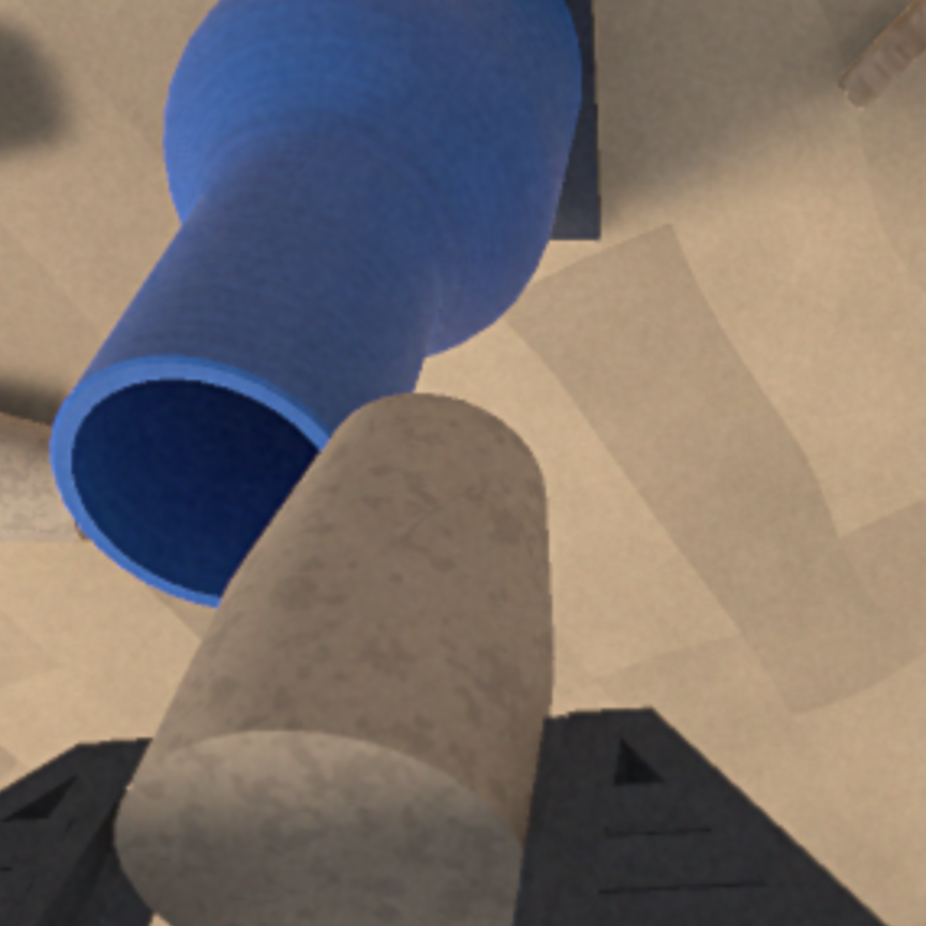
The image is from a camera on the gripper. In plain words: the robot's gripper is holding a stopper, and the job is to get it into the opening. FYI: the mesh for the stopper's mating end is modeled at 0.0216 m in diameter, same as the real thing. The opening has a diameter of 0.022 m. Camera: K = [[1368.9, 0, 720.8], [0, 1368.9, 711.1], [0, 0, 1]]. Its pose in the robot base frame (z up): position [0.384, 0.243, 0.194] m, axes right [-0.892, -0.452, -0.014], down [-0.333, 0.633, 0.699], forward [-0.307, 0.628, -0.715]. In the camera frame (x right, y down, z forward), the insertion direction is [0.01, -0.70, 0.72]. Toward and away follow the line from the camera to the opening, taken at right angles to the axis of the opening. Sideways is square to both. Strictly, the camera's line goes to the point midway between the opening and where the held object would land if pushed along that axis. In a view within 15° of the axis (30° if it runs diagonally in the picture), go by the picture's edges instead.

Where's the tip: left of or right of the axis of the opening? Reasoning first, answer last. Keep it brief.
Tip at (436, 489), opening at (210, 496)
Gap along the axis ≈ 7.4 mm
Pushed straight in, it lands at (451, 434)
Its miss has a component of 202.5 px right
Scale that way ≈ 13.03 px/mm
Offset = 202.5 / 13.03 = 15.5 mm
Answer: right
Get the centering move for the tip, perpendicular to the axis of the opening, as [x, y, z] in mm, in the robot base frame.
[15.7, 14.9, 0.0]
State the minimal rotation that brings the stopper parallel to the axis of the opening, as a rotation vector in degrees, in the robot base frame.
[0, 0, 0]
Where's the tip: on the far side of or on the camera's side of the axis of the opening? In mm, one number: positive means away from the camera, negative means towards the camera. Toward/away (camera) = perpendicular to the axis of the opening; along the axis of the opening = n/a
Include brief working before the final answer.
Tip at (436, 489), opening at (210, 496)
Gap along the axis ≈ 7.4 mm
Pushed straight in, it lands at (451, 434)
Its miss has a component of 147.9 px towards the camera
Scale that way ≈ 9.81 px/mm
Offset = 147.9 / 9.81 = 15.1 mm
Answer: -15.1
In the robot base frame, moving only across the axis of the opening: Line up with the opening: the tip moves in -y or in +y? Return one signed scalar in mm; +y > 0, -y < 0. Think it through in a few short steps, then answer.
Move right ≈ -15.5 mm, along [-1.00, 0.01, 0.00]
Move away from the camera ≈ 15.1 mm, along [0.01, 1.00, 0.00]
y: -15.5 × 0.01 + 15.1 × 1.0 = 14.9 mm
Answer: 14.9
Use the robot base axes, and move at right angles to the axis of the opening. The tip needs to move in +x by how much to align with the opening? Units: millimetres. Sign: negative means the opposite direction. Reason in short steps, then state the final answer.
Move right ≈ -15.5 mm, along [-1.00, 0.01, 0.00]
Move away from the camera ≈ 15.1 mm, along [0.01, 1.00, 0.00]
x: -15.5 × -1.0 + 15.1 × 0.01 = 15.7 mm
Answer: 15.7
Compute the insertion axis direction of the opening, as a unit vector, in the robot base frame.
[0.00, 0.00, -1.00]
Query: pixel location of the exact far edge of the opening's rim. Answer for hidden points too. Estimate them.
(181, 587)
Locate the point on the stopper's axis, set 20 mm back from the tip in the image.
(385, 668)
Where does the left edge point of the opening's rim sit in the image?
(73, 442)
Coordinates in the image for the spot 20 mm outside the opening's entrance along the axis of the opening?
(132, 659)
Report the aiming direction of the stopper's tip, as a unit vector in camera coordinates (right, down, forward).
[0.01, -0.70, 0.72]
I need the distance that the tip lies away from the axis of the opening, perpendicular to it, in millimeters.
21.7
